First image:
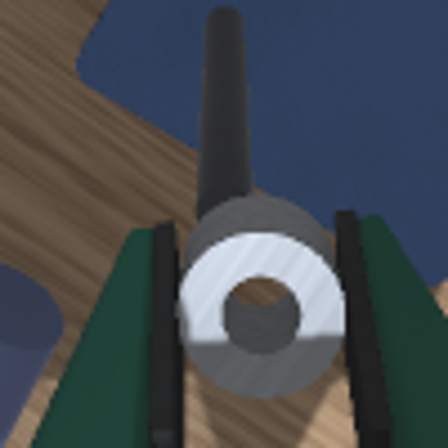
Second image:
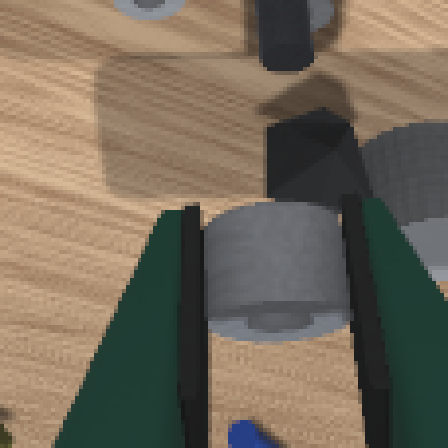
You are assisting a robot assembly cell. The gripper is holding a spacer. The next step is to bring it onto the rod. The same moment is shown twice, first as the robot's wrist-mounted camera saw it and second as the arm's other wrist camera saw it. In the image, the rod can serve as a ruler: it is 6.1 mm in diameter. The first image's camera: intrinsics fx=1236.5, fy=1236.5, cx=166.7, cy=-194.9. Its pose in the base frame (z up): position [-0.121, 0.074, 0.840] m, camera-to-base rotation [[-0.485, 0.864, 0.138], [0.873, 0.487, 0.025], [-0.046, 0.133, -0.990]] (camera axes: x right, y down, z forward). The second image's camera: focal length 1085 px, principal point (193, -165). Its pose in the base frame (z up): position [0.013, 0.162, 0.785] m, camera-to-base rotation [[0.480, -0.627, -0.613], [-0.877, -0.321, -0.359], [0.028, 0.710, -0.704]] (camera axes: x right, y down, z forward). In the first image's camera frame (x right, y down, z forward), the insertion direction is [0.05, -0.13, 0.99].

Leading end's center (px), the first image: (258, 270)
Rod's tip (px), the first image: (224, 213)
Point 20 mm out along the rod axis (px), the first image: (224, 318)
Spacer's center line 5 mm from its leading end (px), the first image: (259, 294)
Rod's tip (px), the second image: (287, 58)
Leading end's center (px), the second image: (271, 225)
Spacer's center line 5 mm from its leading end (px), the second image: (276, 277)
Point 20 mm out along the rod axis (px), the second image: (306, 236)
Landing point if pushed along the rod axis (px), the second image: (259, 75)
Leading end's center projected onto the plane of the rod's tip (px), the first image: (253, 185)
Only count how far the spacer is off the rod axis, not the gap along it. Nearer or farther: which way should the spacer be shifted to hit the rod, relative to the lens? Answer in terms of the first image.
Farther
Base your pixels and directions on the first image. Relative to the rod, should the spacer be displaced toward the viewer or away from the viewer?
Away from the viewer
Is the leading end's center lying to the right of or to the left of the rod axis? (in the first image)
Right
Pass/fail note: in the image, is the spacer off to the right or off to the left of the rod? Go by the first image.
Off to the right
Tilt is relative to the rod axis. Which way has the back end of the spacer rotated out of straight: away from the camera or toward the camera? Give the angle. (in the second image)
Away from the camera, 6°
